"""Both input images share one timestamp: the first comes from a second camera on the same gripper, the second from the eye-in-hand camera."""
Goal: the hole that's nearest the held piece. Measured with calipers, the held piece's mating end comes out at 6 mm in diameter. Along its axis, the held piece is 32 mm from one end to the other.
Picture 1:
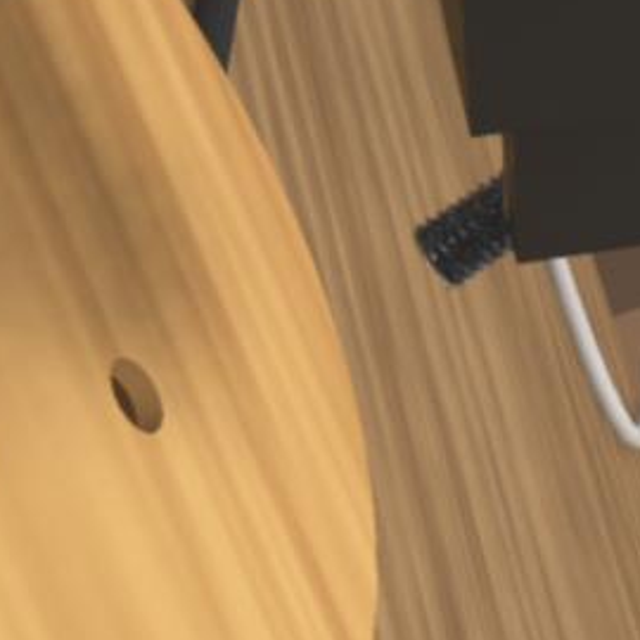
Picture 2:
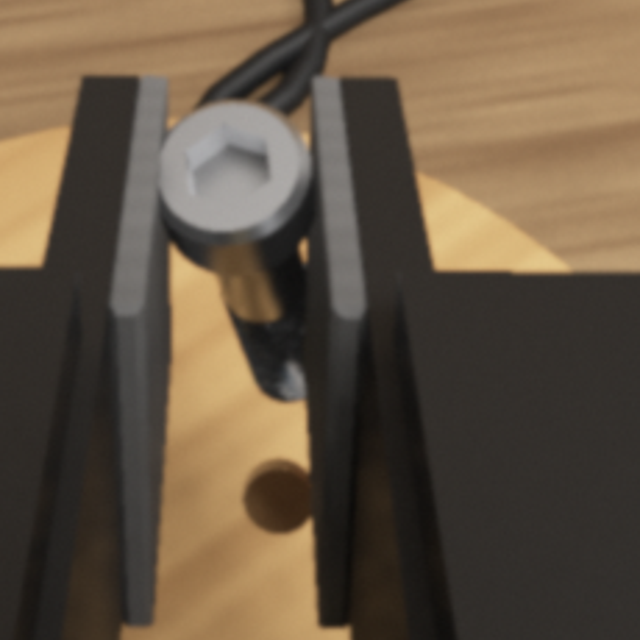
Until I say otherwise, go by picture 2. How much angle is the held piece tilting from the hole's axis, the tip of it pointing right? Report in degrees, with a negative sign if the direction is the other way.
+8
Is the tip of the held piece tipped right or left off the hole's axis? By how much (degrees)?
right, 8°
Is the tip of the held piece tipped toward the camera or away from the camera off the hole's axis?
away
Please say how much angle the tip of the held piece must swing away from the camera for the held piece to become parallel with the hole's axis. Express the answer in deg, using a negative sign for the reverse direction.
-4
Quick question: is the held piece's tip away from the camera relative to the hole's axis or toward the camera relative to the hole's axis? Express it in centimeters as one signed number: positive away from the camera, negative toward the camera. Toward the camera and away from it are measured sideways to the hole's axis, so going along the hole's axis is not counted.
0.00
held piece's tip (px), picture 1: [432, 259]
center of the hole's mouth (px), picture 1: [137, 395]
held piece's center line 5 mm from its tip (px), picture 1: [486, 224]
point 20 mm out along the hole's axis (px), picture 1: [342, 300]
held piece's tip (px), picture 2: [289, 366]
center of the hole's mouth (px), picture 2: [279, 495]
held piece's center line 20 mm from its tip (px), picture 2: [254, 252]
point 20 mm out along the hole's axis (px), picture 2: [286, 408]
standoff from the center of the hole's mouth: 2.81 cm
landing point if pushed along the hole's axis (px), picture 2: [279, 495]
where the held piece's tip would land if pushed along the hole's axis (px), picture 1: [137, 395]
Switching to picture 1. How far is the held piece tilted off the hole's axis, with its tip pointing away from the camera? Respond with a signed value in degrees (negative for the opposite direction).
-3
